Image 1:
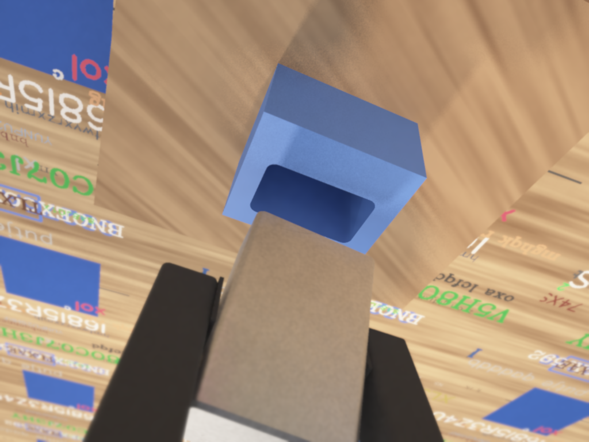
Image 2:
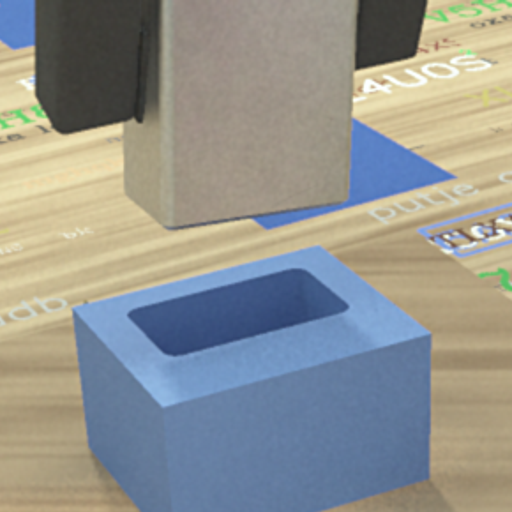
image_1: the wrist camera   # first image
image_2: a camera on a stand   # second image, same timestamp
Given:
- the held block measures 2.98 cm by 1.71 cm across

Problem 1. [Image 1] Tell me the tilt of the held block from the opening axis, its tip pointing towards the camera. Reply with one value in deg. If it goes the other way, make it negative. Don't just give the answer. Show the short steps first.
Tip at (305, 253)
30 mm back along its center line: (279, 366)
If it were straight, that would be at (292, 368)
The difference has a component of 0.1 px closer to the camera
At about 2.51 px/mm, that's 0.1 / 2.51 = 0.0 mm
Its back end leans asin(0.0 / 30) = 0° that way
Answer: 0
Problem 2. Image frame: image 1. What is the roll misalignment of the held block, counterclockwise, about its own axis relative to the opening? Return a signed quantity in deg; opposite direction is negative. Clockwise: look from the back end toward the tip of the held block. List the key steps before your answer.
Across its tip, its midline runs from (252, 230) to (357, 275)
Matched to the opening, that would run from (252, 230) to (357, 275)
So it's rolled about 0°
Answer: 0
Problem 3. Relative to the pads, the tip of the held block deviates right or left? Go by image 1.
right
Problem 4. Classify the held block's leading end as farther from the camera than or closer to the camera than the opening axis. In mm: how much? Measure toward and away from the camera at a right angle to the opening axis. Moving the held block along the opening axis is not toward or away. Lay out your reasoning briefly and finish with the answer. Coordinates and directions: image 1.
Image 1: tip at (305, 253), opening at (311, 206)
Image 2: tip at (236, 200), opening at (237, 310)
Let g be the gap along the axis, d the offset away from image 1's camera, and s the offset to the right in image 1
s ≈ -0.1 mm
In image 1 it looks 11.4 mm out along the axis: 0.67 g + 0.74 d = 11.4
In image 2 it looks 0.7 mm across the axis (right is positive): -0.67 d - 0.74 s = 0.7
Solving: g = 18.0 mm, d = -0.9 mm
Answer: closer, 0.9 mm
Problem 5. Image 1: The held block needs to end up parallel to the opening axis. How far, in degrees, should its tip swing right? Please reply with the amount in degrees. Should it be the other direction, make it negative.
-5
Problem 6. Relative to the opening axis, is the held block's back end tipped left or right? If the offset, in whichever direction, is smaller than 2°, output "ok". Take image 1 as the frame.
left
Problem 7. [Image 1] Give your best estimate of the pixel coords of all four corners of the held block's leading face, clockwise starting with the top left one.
(262, 210), (372, 257), (343, 291), (242, 249)
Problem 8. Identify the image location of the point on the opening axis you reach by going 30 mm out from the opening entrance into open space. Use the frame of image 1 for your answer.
(301, 296)
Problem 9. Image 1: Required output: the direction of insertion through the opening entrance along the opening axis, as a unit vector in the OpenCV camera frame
[0.10, -0.69, 0.71]
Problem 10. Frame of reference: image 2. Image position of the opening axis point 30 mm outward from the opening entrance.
(226, 120)
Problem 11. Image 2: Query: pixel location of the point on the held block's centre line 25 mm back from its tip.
(237, 26)
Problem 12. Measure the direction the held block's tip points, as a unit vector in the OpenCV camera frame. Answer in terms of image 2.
[0.00, 0.84, 0.54]
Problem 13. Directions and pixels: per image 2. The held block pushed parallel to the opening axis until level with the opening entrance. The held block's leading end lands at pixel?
(242, 312)
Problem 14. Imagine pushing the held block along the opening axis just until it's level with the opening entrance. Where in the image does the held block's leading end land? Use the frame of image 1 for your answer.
(311, 203)
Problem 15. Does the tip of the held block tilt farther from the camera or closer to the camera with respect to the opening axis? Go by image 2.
closer
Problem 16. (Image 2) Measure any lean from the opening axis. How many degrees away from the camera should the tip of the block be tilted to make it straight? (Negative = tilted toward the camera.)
3°
